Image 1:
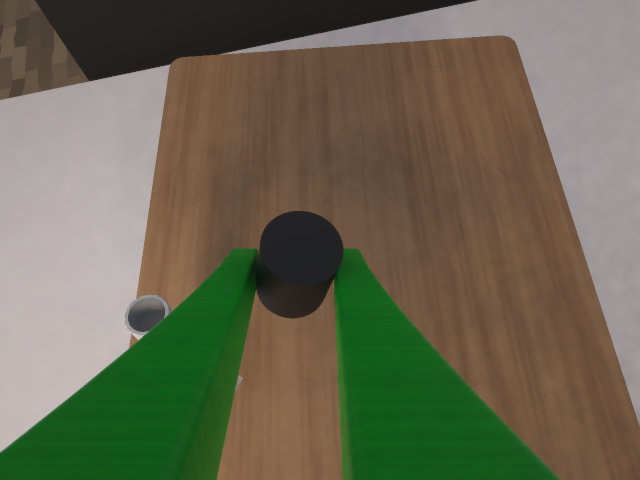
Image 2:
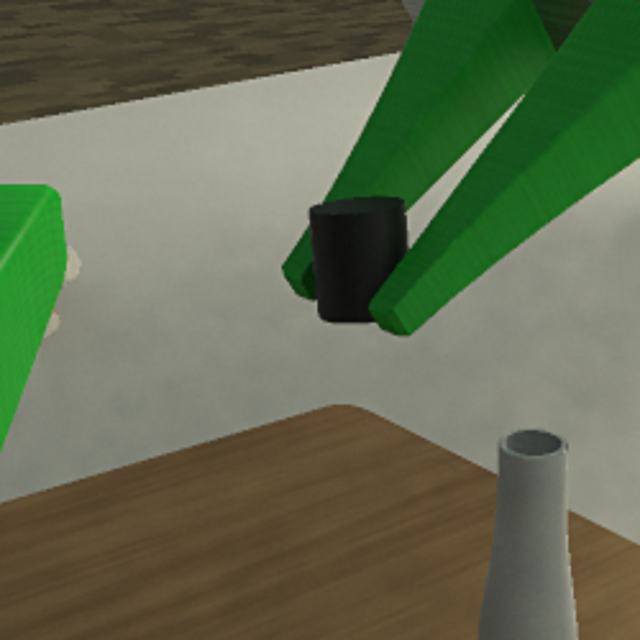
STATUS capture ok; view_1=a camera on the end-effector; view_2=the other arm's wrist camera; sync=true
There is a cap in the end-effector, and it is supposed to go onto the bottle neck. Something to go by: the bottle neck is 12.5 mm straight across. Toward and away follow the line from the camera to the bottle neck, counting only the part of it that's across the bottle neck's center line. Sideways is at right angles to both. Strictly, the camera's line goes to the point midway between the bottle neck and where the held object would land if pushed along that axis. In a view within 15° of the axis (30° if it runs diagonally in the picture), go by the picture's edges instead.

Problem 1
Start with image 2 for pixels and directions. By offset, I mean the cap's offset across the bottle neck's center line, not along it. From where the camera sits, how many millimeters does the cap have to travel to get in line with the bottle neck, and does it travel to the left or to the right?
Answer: 31 mm, to the right
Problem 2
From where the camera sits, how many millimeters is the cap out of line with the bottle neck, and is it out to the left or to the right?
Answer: 31 mm, to the left
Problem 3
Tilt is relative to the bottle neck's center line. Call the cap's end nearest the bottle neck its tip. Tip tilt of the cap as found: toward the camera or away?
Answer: As found, the tip is tilted 8° toward the camera.
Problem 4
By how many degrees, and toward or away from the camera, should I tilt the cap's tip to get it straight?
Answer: 8 degrees, away from the camera.
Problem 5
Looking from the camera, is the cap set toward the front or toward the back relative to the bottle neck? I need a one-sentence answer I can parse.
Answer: It is set toward the back.
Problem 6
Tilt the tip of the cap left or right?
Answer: Left
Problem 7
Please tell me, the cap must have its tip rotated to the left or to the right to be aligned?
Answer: To the left.
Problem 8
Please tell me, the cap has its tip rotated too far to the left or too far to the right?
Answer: Too far to the right.
